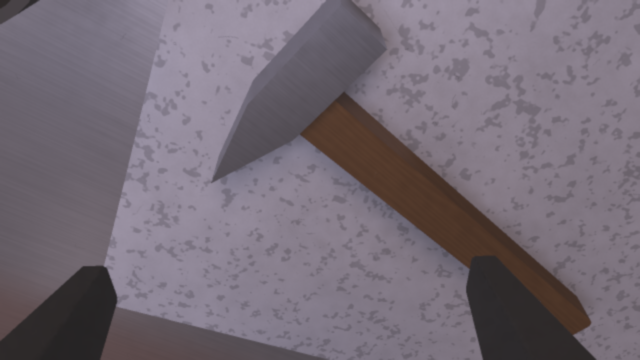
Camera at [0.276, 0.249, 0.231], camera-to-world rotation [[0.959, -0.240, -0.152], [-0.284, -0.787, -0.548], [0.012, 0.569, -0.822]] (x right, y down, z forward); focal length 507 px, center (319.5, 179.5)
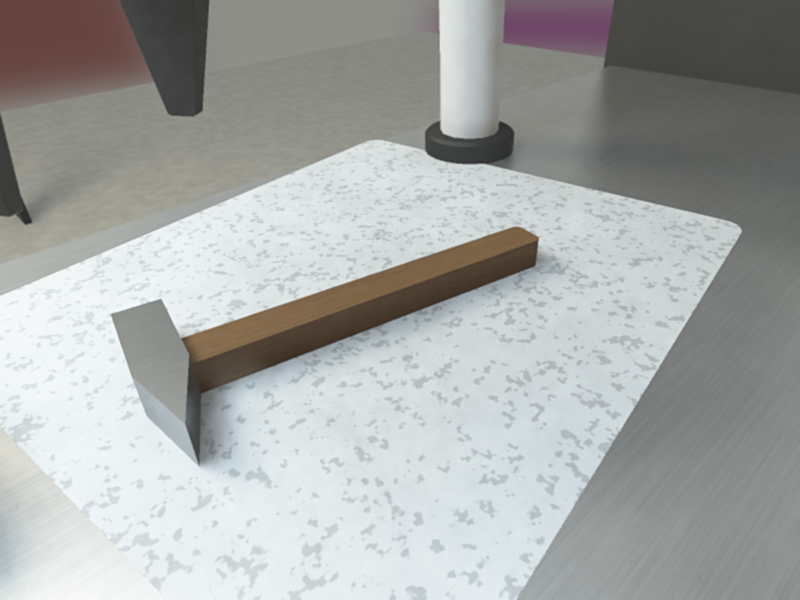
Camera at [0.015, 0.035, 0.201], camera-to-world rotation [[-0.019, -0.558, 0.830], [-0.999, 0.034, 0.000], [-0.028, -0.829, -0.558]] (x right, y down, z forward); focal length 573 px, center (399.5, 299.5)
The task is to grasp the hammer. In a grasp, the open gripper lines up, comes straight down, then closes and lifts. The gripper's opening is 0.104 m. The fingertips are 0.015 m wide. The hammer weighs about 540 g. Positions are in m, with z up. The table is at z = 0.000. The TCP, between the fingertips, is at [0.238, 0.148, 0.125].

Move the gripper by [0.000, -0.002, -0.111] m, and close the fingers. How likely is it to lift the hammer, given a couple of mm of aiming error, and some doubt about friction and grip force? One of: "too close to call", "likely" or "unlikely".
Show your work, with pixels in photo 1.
Open fingertips: [190, 112] and [410, 106]
Their height above the table: 0.015 m
Way in: clear.
The fingers overlap it by 0.012 m from their tips.
They meet a corner or a slope.
That's too steep for friction to hold.
Answer: unlikely
